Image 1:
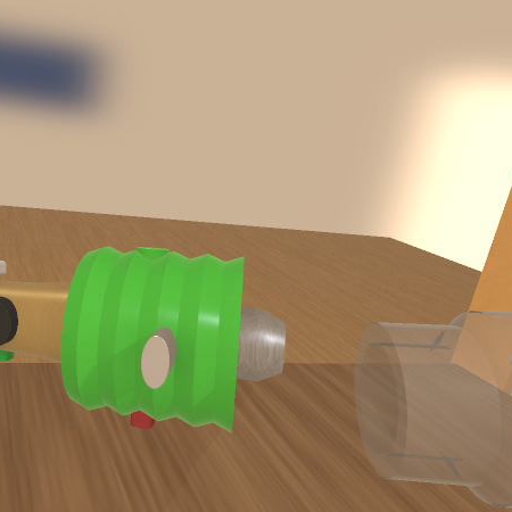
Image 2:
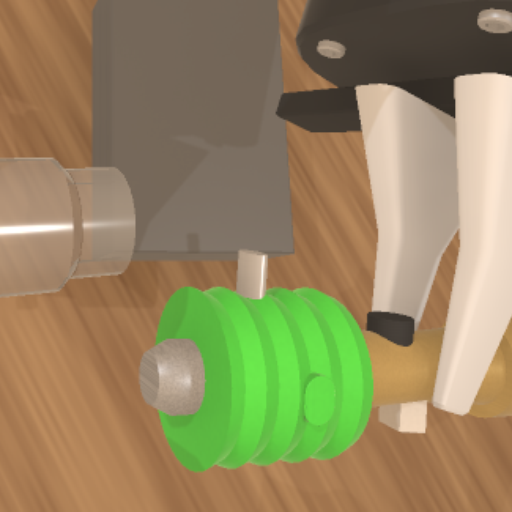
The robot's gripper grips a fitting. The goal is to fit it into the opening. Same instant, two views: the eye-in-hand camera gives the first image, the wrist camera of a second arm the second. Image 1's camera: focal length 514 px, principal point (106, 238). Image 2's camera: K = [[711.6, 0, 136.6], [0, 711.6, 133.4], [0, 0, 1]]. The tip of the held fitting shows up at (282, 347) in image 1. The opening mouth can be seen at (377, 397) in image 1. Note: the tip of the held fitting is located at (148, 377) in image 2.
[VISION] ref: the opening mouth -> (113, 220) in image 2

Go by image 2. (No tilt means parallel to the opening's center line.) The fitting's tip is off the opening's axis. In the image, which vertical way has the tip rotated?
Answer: Up

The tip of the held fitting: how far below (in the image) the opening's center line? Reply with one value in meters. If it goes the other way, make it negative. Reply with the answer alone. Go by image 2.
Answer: 0.0214

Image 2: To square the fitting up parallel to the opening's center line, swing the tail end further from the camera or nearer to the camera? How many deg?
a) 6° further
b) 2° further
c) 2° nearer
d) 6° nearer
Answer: b

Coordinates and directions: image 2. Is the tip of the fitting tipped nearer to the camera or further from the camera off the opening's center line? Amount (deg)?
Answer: further, 2°
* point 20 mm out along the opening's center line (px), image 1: (170, 384)
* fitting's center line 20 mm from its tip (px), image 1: (143, 331)
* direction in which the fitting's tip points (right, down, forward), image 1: [0.97, 0.07, -0.25]
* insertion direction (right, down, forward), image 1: [0.99, 0.02, -0.17]
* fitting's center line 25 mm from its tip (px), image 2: (300, 371)
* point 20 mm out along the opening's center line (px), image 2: (238, 213)
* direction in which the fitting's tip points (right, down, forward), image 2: [-0.93, -0.09, -0.36]
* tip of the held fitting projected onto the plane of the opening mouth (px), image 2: (113, 383)
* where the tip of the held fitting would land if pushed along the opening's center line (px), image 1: (321, 349)

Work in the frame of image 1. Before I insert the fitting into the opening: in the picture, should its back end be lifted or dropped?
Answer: Dropped

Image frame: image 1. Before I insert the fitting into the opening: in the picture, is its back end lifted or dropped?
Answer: Lifted
